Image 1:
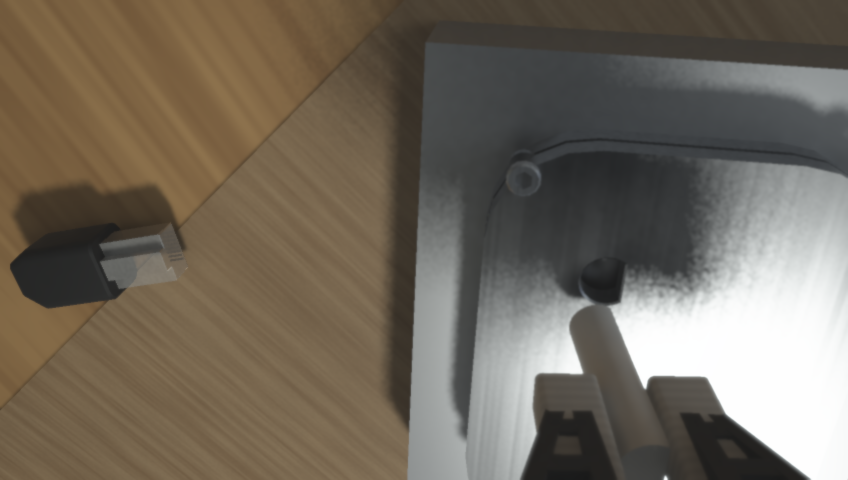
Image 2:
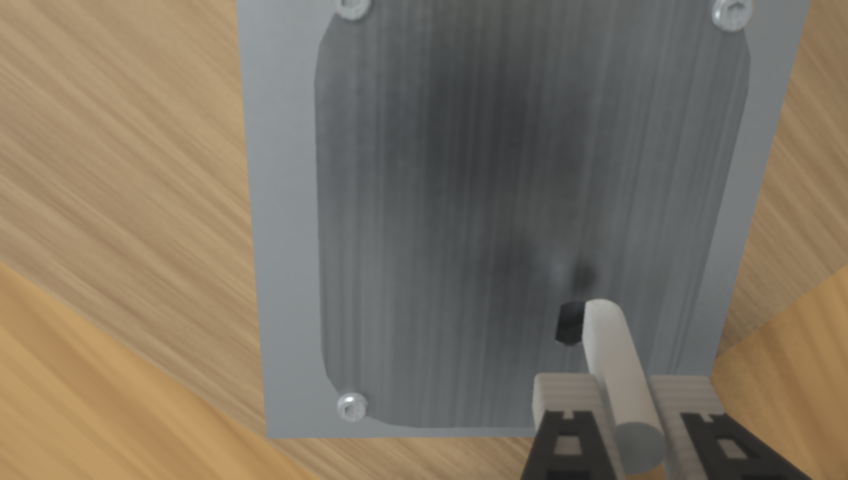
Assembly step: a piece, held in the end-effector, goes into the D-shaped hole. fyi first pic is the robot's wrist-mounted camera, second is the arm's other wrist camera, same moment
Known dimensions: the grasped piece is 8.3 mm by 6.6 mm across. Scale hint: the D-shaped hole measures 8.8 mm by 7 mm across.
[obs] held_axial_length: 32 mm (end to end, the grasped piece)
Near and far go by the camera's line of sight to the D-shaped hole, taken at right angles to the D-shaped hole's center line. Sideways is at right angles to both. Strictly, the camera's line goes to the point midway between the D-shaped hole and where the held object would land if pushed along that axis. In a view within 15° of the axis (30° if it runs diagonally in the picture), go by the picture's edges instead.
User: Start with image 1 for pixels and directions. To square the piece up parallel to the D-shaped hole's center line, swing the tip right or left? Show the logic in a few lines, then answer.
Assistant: Tip at (593, 325)
30 mm back along its center line: (644, 459)
If it were straight, that would be at (614, 449)
The difference has a component of 28.2 px right
At about 7.91 px/mm, that's 28.2 / 7.91 = 3.6 mm
Its rear end leans asin(3.6 / 30) = 7° that way, so its tip points left
Answer: right
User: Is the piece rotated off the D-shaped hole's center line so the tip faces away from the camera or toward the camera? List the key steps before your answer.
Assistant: If it were straight, the piece would be seen about 32° from end-on
It's seen about 37° from end-on
Its rear end leans 37 - 32 = 5° away from the camera, so its tip points toward the camera
Answer: toward
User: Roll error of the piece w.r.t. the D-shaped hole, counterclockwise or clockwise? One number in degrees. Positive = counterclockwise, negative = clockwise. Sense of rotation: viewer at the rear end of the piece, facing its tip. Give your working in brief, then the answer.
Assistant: Across its tip, its midline runs from (574, 325) to (613, 325)
Matched to the D-shaped hole, that would run from (574, 325) to (613, 326)
So it's rolled about 2° counterclockwise
Answer: 2
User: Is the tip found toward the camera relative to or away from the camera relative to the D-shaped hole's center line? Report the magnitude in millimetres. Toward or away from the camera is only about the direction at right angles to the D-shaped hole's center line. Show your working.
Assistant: Image 1: tip at (593, 325), D-shaped hole at (606, 282)
Image 2: tip at (598, 321), D-shaped hole at (573, 324)
Let g be the gap along the axis, d the offset away from image 1's camera, and s the offset to the right in image 1
s ≈ -3.4 mm
In image 1 it looks 6.7 mm out along the axis: 0.49 g + 0.87 d + 0.02 s = 6.7
In image 2 it looks 1.1 mm out along the axis: 0.59 g - 0.8 d - 0.13 s = 1.1
Solving: g = 6.6 mm, d = 4.1 mm
Answer: 4.1 mm away
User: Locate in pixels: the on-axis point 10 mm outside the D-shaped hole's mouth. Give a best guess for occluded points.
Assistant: (613, 312)
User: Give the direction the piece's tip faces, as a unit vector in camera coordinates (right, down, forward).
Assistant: [-0.02, -0.48, 0.88]
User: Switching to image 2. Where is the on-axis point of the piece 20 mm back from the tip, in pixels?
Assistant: (617, 393)
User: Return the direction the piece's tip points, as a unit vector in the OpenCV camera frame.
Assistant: [0.08, -0.40, 0.91]
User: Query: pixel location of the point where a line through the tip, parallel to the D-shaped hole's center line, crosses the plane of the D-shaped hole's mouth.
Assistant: (588, 300)
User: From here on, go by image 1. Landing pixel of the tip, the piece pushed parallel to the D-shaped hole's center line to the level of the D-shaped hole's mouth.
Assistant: (590, 305)
